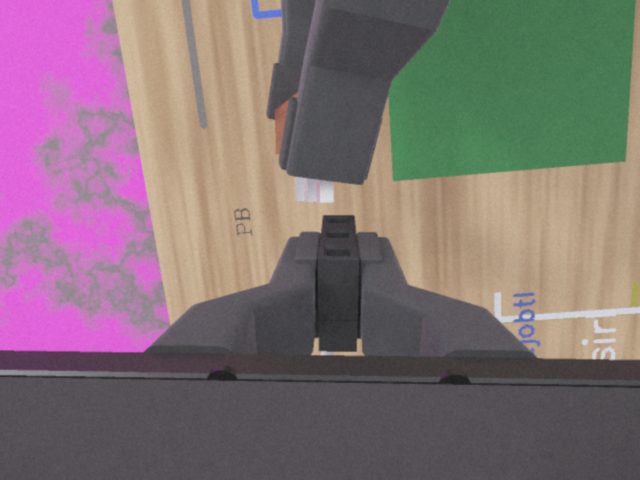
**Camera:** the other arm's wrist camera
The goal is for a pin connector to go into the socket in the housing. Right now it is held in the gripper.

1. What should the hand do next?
Swing the pin connector's back end 14.3° toward the viewer, pivoting on its leading end. Roll it 18.6° clockwise, as seen from its back end. Shift the pin connector 6.9 mm to the right and 17.3 mm toward the viewer. Then slide it straight in.
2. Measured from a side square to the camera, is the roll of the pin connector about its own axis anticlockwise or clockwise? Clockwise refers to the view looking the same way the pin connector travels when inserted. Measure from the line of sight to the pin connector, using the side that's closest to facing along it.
anticlockwise
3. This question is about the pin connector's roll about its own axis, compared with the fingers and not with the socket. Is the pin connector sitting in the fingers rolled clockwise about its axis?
no
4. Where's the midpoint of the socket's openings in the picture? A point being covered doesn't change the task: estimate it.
(338, 233)
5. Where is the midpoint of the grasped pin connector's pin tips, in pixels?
(312, 201)
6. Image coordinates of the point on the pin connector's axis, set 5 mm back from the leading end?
(312, 183)
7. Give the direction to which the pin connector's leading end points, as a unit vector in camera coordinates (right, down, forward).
[0.01, 0.99, 0.10]
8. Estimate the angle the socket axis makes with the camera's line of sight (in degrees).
70.9°
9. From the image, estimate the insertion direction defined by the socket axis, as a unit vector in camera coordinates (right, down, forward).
[0.01, 0.94, 0.34]
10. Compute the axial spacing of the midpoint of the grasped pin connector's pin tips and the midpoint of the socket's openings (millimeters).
3.6 mm
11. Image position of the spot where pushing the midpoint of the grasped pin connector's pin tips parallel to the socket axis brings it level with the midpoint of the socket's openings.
(312, 213)
